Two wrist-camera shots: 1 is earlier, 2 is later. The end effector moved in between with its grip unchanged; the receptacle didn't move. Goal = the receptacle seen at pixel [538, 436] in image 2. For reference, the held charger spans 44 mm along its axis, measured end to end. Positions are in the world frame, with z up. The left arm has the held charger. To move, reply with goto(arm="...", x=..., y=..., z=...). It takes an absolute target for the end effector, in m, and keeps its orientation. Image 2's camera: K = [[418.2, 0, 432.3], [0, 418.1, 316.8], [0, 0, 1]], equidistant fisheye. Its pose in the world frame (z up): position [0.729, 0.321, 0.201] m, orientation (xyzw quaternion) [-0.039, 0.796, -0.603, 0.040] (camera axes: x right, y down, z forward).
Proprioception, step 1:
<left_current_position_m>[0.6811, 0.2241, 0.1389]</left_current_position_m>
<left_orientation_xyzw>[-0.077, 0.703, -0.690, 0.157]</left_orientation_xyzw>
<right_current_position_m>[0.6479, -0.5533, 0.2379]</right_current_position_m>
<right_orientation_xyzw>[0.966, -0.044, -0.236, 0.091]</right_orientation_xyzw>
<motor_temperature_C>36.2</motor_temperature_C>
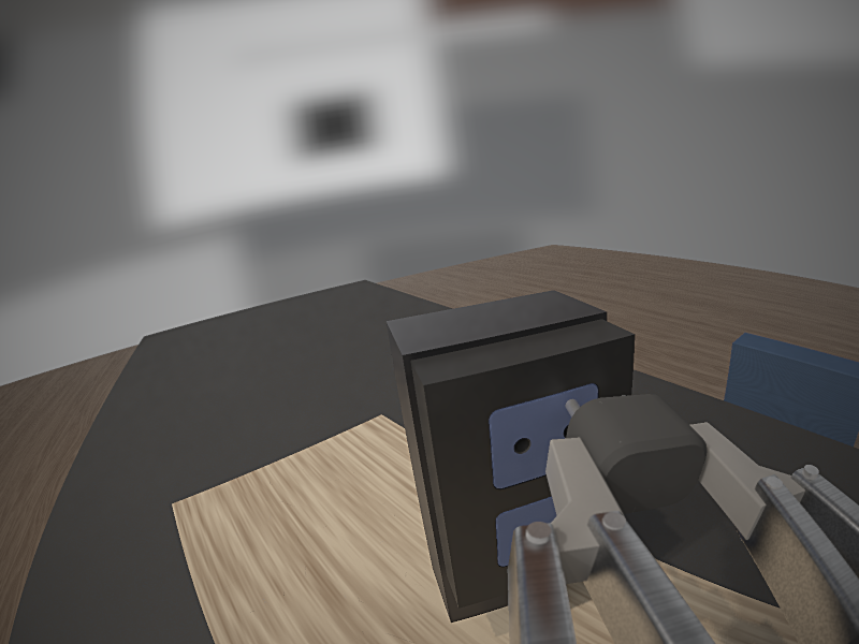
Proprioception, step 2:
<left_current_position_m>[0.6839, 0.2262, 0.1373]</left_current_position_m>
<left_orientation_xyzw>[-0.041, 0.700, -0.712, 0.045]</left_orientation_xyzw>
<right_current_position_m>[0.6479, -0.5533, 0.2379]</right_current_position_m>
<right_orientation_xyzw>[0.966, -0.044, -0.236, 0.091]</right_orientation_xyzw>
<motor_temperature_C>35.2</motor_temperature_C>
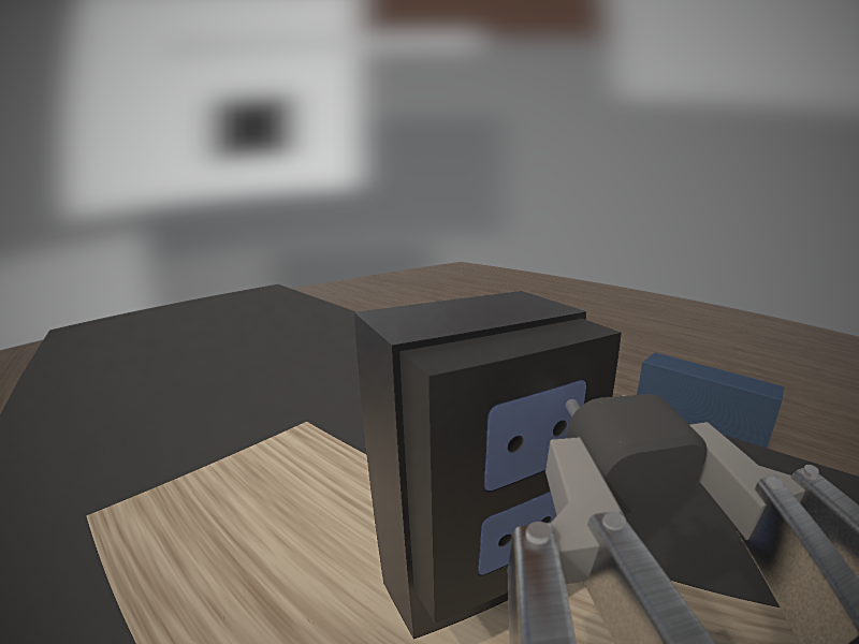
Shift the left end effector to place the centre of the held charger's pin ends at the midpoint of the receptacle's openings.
goto(arm="left", x=0.7040, y=0.2312, z=0.1272)
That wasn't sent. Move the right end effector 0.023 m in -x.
goto(arm="right", x=0.6249, y=-0.5533, z=0.2379)
